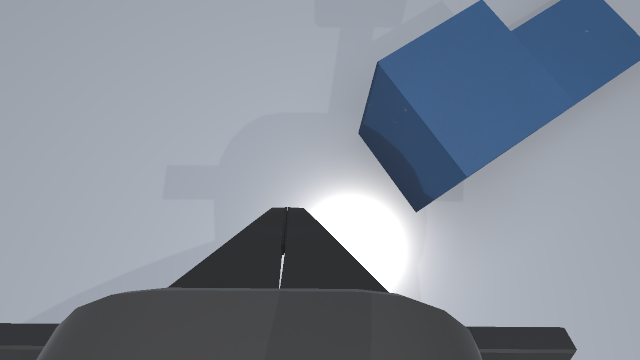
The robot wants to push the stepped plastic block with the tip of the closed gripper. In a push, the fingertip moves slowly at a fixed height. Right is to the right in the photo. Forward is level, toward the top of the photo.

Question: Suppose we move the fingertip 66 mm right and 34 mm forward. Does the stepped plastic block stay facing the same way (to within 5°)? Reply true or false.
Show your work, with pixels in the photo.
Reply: The push goes from [288, 212] to [483, 114].
In the photo, it goes mostly right.
The center of mass is at [473, 105]. Projected to the push's height, it's at [501, 74].
The push's line passes below the center of mass.
Pushing right, below the center of mass, turns it counterclockwise.
Answer: false

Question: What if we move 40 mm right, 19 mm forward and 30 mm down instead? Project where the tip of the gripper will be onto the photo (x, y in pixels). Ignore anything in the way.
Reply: [392, 178]

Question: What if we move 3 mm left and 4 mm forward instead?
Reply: [278, 199]

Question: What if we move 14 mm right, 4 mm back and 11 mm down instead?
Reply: [331, 229]

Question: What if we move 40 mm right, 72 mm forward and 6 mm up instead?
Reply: [404, 5]

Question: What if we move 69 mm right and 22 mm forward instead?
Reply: [495, 146]

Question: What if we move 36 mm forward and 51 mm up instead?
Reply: [273, 5]
